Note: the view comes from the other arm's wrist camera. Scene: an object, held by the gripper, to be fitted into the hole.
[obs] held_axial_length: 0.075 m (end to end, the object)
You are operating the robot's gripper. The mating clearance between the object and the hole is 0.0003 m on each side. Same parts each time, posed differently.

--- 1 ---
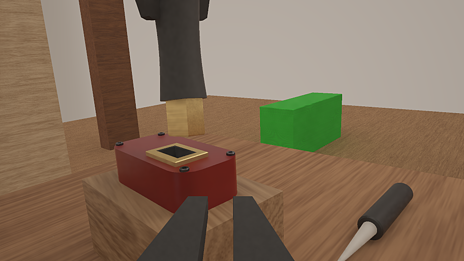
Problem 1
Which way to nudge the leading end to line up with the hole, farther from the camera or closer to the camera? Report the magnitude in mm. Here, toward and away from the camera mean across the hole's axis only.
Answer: closer, 2 mm
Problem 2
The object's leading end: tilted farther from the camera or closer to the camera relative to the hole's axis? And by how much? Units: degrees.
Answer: closer, 10°
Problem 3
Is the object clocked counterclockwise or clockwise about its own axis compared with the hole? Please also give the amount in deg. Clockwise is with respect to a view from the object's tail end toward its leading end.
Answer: 0°
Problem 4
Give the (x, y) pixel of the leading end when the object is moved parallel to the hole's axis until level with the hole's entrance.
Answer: (187, 149)
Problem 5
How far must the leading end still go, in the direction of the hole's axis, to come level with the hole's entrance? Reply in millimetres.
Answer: 8 mm

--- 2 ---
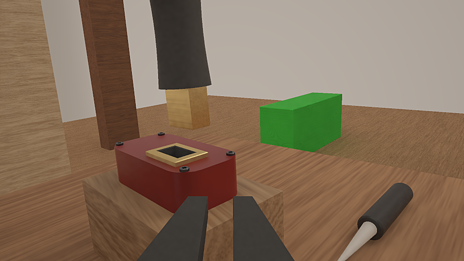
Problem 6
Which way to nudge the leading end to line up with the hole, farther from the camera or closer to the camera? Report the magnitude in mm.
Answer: farther, 13 mm
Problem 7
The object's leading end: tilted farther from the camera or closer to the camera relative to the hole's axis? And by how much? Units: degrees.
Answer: closer, 1°
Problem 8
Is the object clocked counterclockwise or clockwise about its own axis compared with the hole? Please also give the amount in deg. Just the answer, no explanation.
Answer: counterclockwise, 1°
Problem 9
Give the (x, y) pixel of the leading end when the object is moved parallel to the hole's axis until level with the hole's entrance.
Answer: (192, 157)
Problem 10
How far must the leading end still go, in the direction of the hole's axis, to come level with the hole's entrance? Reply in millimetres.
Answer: 17 mm

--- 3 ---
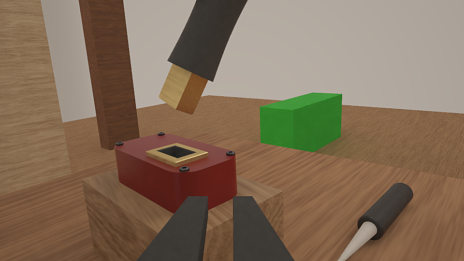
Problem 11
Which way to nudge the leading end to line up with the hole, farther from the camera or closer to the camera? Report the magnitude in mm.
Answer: farther, 2 mm
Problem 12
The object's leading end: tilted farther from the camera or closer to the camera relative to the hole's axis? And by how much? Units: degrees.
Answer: 0°
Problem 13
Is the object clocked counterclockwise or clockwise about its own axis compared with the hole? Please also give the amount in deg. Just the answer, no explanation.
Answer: clockwise, 3°
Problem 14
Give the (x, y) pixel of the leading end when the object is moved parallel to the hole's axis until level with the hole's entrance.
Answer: (179, 152)
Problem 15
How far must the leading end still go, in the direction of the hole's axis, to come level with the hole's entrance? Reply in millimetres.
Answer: 26 mm

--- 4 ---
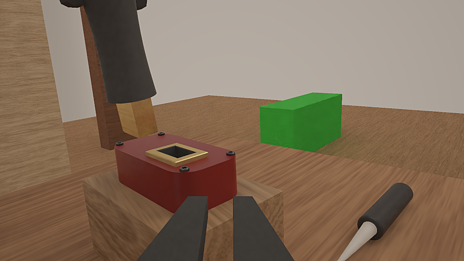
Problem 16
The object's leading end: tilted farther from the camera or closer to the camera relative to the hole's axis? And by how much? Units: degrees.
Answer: farther, 5°
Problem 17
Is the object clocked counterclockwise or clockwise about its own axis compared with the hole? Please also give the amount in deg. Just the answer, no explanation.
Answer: clockwise, 2°
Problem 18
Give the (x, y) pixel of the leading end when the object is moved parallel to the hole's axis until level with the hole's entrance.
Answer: (142, 153)
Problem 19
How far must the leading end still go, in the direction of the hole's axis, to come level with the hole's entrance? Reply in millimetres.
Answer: 12 mm

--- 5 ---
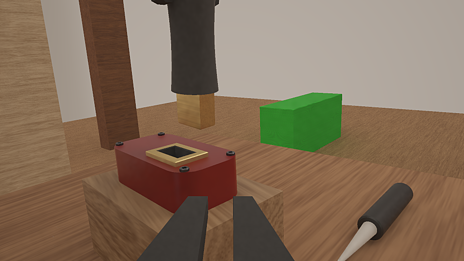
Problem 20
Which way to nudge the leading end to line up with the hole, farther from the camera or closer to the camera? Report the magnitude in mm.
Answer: closer, 8 mm
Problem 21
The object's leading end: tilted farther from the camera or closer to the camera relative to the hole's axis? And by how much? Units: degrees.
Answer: farther, 5°
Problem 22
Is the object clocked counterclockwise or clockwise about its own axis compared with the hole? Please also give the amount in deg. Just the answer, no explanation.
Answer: counterclockwise, 3°
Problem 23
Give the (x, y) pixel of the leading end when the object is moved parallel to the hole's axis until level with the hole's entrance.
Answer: (198, 145)
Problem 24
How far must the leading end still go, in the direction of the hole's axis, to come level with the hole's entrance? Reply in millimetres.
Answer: 13 mm

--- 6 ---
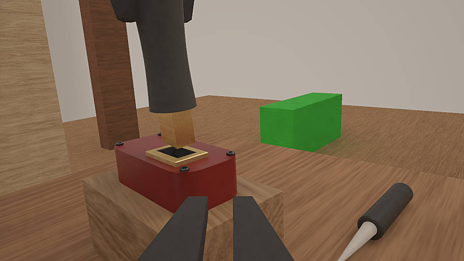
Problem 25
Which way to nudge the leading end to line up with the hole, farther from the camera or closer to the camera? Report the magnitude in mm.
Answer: closer, 1 mm
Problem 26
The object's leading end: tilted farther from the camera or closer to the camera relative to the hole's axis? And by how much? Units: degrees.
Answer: farther, 2°
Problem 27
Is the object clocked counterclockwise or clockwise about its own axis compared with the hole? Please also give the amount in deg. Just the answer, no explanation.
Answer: clockwise, 9°
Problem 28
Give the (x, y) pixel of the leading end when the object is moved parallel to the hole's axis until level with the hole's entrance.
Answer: (179, 150)
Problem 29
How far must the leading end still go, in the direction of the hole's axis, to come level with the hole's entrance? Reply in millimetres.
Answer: 5 mm

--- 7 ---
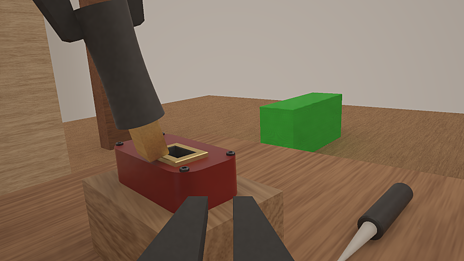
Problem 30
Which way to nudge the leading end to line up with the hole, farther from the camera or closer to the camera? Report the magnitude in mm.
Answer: farther, 5 mm
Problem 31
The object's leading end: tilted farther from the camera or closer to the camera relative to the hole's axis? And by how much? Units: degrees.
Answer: farther, 4°
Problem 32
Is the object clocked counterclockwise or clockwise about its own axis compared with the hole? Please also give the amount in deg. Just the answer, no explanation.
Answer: clockwise, 10°
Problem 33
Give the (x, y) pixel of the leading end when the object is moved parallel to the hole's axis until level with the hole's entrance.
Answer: (153, 156)
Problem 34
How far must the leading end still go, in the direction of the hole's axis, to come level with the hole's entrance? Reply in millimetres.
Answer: 1 mm

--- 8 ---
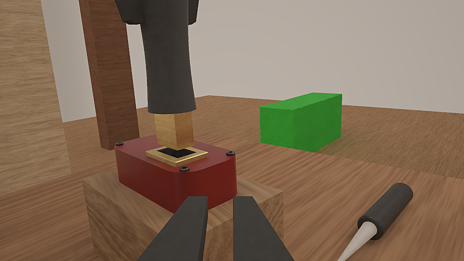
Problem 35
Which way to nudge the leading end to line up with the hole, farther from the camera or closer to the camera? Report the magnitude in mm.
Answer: 0 mm
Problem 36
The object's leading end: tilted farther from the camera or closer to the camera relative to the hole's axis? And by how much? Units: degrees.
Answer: 0°
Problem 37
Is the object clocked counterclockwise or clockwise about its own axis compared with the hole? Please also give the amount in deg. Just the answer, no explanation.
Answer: 0°
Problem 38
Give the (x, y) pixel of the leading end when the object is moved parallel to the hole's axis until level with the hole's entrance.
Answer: (176, 151)
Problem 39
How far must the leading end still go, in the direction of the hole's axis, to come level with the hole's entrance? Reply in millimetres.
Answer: 4 mm
